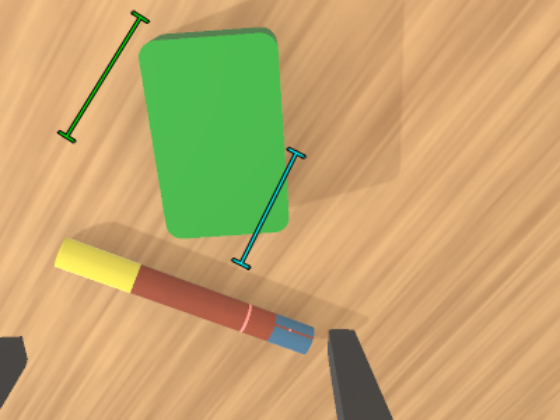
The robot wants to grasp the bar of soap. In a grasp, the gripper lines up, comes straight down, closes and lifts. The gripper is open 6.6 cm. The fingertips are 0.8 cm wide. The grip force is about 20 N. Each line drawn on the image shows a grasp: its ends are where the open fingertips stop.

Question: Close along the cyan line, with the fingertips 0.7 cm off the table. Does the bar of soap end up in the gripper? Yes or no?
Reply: No
